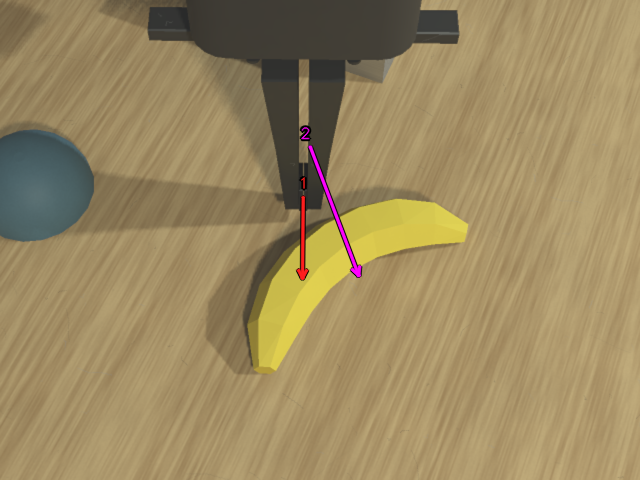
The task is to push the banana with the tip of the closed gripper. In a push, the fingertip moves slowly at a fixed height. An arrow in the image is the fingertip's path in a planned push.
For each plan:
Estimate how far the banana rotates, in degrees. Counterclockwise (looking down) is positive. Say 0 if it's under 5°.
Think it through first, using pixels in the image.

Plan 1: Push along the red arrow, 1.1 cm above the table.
Center of mass: (342, 258)
Path: (303, 197) to (302, 278)
Looking along the push, its line passes 1.7 cm right of the center of mass.
Pushing on the right turns it counterclockwise.
Answer: 26
